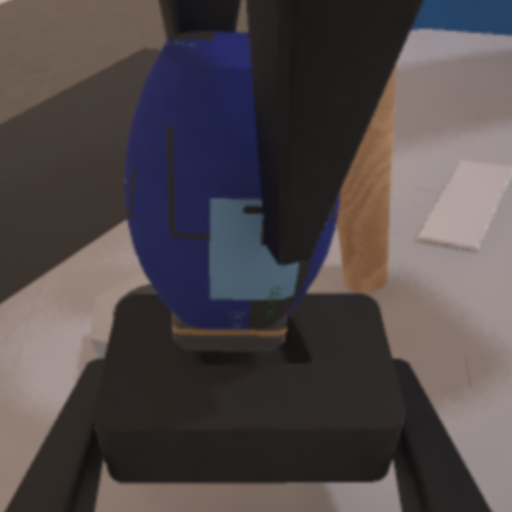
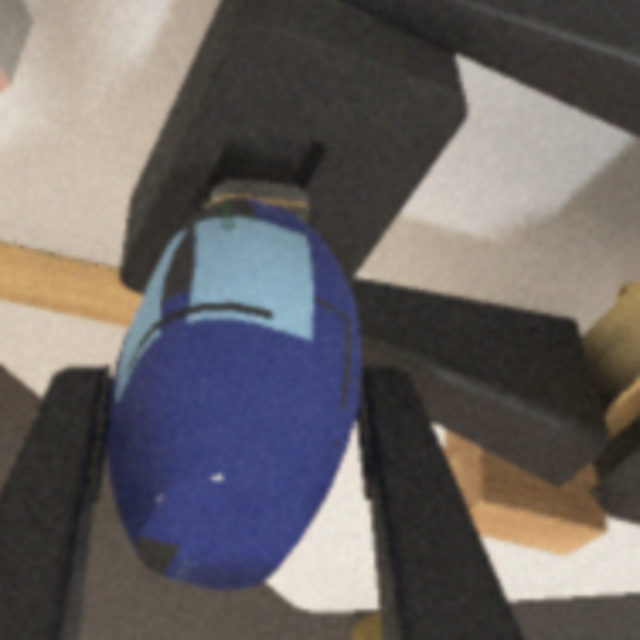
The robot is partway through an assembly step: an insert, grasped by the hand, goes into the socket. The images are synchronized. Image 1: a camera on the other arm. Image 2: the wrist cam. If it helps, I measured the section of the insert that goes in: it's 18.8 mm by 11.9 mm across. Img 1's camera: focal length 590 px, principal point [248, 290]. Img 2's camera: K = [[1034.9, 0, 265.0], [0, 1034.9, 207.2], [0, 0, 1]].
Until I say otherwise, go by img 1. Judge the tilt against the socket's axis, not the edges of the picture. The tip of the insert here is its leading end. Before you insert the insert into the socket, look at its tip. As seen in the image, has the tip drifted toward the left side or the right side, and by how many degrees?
The left side, 2.5 degrees
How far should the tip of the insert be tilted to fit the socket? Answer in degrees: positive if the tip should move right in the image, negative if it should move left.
+2.5°
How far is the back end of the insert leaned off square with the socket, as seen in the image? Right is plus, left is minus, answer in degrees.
2.5°
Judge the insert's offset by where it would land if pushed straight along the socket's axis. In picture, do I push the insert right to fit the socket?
Yes
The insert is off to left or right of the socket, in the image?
Left
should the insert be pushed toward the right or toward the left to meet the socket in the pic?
toward the right
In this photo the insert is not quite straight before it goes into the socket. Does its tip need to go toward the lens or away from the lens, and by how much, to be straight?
Away from the lens, 3.2°
